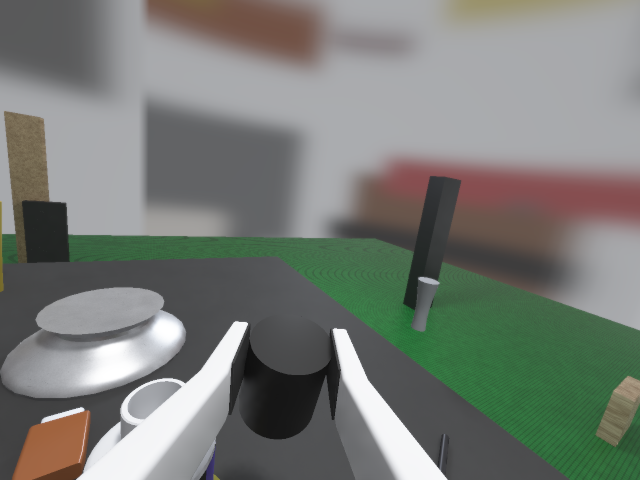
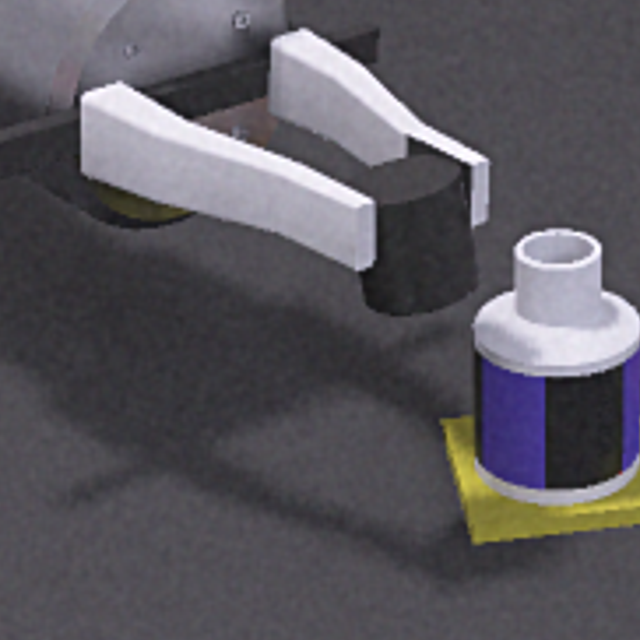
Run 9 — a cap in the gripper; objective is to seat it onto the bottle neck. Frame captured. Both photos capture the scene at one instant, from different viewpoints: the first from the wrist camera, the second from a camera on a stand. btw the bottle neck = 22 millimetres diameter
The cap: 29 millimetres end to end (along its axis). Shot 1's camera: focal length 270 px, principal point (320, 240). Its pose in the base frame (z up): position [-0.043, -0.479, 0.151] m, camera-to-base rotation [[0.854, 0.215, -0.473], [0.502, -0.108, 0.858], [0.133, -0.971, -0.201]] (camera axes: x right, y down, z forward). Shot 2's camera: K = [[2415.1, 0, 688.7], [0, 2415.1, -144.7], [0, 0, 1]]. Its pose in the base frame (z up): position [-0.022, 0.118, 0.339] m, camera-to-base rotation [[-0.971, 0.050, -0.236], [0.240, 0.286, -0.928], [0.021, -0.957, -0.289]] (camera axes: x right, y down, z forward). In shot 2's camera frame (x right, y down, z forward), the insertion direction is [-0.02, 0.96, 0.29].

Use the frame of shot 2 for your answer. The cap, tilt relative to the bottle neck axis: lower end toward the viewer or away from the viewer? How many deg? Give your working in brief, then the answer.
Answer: If it were straight, the cap would be seen about 63° from end-on
It's seen about 66° from end-on
Its top leans 66 - 63 = 3° away from the viewer, so its lower end points toward the viewer
Answer: Toward, 3°
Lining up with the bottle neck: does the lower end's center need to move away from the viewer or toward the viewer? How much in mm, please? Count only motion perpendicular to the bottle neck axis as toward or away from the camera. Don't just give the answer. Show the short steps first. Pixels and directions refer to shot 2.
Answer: Shot 2: lower end at (423, 289), bottle neck at (558, 248)
Shot 1: lower end at (277, 400), bottle neck at (157, 398)
Let g be the gap along the axis, d the offset away from shot 2's camera, and s the offset to the right in shot 2
s ≈ -33.2 mm
In shot 2 it looks -9.6 mm out along the axis: 0.9 g + 0.44 d + 0.01 s = -9.6
In shot 1 it looks 38.9 mm across the axis (right is positive): -0.94 d - 0.35 s = 38.9
Solving: g = 3.9 mm, d = -29.0 mm
Answer: Away, 29.0 mm
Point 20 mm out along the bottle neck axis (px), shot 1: (157, 350)
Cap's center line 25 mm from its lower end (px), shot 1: (290, 348)
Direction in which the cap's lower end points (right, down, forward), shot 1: [-0.24, 0.91, 0.33]
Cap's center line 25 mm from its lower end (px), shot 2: (404, 193)
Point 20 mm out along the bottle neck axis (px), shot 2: (558, 176)
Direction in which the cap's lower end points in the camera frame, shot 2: [0.15, 0.95, 0.26]
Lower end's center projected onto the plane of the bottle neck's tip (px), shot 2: (423, 304)
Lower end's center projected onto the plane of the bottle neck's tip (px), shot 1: (276, 409)
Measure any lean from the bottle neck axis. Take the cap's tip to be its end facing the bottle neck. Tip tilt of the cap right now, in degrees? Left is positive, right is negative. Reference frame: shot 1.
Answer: +3°
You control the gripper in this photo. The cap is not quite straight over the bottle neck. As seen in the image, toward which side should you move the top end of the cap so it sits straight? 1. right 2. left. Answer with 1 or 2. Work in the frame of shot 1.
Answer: 2
